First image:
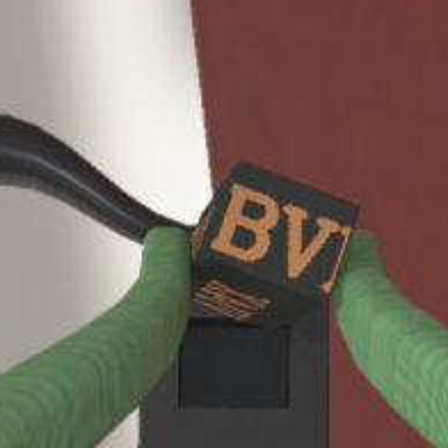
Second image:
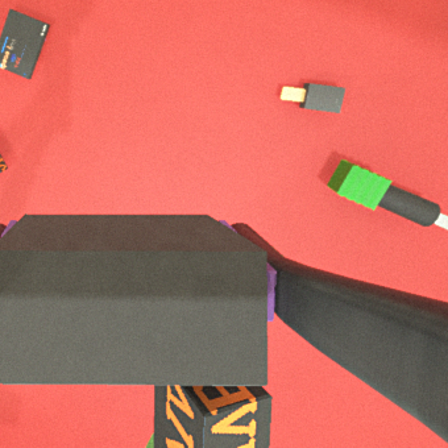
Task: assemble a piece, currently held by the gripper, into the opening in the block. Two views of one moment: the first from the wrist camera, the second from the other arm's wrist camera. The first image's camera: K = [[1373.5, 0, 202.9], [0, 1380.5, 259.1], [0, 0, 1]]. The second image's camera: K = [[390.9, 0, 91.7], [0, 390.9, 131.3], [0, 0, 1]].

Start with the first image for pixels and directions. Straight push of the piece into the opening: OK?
Not yet. Tilt the piece's tail end 8.2° left, pivoting on its tip. Roll it 18.9° counterclockwise, as seen from its tail end. Move the piece 13.9 mm down in the image. Then push it straight in.
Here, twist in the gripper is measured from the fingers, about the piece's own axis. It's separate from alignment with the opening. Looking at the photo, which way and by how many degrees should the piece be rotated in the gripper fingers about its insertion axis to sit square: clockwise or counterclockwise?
counterclockwise, 18.9°
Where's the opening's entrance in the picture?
x=234, y=362
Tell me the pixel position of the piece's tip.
x=236, y=272
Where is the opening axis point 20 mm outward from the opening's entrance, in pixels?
x=236, y=352
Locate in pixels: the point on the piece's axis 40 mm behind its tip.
x=282, y=232
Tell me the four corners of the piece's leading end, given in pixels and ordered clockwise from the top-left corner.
x=200, y=213, x=300, y=252, x=272, y=332, x=171, y=293
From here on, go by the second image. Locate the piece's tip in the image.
x=209, y=369
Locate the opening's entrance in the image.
x=135, y=335
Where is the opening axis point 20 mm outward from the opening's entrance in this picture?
x=136, y=442
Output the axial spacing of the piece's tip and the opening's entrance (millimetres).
6.3 mm
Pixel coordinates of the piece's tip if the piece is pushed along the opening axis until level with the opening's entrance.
x=208, y=336
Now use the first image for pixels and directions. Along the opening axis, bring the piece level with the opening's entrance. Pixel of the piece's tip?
x=235, y=278
